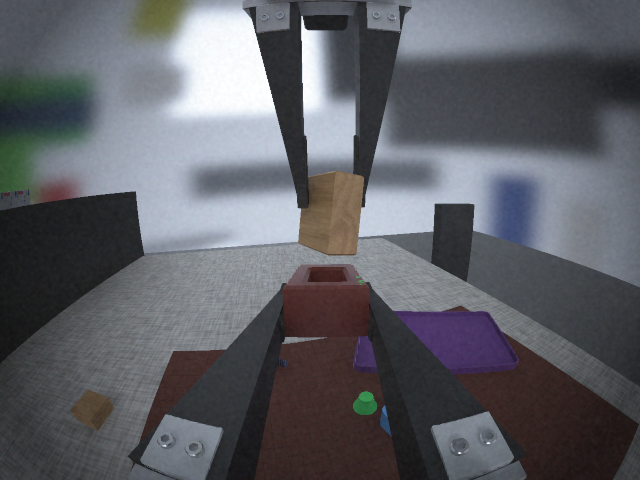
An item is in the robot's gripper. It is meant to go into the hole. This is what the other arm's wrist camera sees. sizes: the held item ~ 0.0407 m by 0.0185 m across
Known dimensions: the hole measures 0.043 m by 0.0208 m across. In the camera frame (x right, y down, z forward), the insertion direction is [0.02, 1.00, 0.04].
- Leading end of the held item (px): x=324, y=249
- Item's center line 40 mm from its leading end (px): x=330, y=183
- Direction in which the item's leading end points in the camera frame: [-0.09, 0.99, 0.11]
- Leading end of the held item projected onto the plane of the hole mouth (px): x=324, y=270
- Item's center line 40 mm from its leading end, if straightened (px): x=323, y=184
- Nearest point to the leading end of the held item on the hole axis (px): x=326, y=251

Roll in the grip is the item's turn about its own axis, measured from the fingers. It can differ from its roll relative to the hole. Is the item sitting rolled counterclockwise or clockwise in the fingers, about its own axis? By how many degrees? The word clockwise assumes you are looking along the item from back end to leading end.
Counterclockwise, 28 degrees

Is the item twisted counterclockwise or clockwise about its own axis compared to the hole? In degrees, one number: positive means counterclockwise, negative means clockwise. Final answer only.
+29

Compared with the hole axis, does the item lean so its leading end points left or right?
Left

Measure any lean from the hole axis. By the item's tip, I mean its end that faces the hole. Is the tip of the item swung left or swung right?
It's swung left.

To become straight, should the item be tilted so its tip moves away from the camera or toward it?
It should be tilted so its tip moves toward the camera.

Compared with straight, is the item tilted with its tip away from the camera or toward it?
It's tilted with its tip away from the camera.

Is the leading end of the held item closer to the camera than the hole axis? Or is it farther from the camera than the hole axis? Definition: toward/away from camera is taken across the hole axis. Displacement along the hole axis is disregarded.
Farther

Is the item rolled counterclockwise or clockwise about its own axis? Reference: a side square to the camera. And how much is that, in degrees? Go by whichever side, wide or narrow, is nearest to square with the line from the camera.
Counterclockwise, 29 degrees
